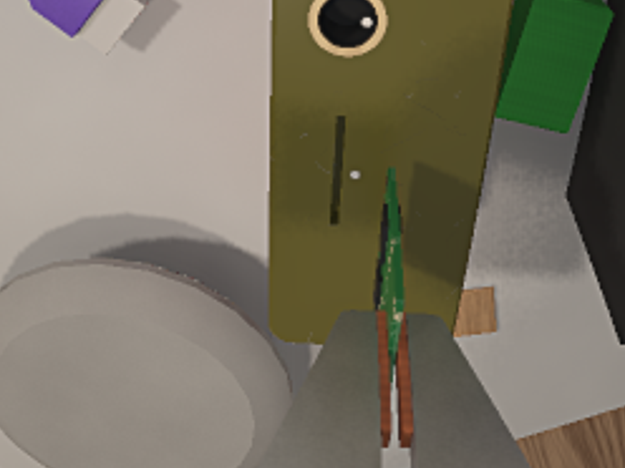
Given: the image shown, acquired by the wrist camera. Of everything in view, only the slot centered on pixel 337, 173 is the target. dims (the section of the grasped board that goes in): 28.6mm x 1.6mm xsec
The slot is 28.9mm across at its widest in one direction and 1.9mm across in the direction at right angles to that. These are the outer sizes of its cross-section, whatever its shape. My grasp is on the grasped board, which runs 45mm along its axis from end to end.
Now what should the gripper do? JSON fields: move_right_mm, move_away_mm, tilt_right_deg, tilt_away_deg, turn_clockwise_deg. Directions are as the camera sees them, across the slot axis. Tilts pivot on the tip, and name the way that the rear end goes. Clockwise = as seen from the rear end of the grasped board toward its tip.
{"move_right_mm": -10.6, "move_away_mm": -8.3, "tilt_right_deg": 0, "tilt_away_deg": 0, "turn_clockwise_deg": 0}

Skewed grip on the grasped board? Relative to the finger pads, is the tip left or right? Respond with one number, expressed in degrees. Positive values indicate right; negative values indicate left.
0.4

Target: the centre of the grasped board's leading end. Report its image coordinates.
(385, 221)

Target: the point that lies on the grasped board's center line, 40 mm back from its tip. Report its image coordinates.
(390, 343)

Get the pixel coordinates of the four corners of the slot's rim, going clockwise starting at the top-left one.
(337, 116), (345, 116), (338, 225), (330, 225)

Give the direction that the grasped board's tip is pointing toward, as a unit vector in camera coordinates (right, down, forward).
[0.05, -0.63, 0.78]

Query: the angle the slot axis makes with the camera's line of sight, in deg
30.9°

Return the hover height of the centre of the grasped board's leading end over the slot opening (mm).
7.4 mm

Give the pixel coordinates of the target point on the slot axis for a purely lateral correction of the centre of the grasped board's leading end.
(337, 190)

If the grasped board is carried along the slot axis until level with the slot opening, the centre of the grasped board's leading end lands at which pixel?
(384, 203)
